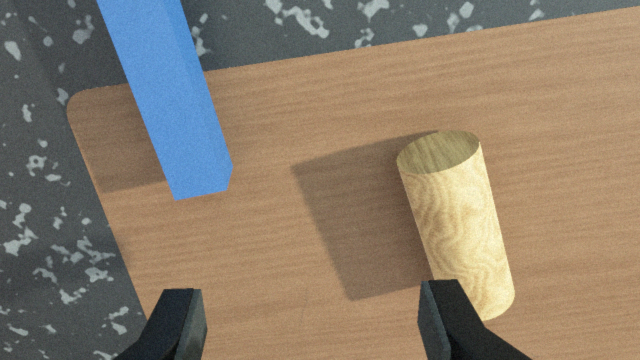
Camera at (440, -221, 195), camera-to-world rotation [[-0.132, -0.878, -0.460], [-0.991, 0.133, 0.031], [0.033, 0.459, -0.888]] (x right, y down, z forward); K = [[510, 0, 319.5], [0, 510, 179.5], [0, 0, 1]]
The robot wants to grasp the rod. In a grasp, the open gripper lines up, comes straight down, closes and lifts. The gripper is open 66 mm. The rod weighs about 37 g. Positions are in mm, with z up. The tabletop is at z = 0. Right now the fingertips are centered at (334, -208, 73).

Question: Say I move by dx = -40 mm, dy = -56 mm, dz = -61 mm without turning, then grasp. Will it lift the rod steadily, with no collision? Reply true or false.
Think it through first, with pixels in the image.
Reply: Open fingertips: (373, 267) and (519, 262)
Their height above the table: 12 mm
Way in: clear.
The fingers overlap it by 20 mm from their tips.
Width at the pads: 36 mm
Once gripped, the pads press on it about 10° from head-on.
Weight: about 37 g
Center of mass: (458, 228), 23 mm horizontally from the middle of where it's gripped
The pads can hold that.
Answer: true

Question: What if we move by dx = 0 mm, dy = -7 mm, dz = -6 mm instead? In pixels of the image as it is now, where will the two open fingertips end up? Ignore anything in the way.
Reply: (229, 294) and (436, 287)
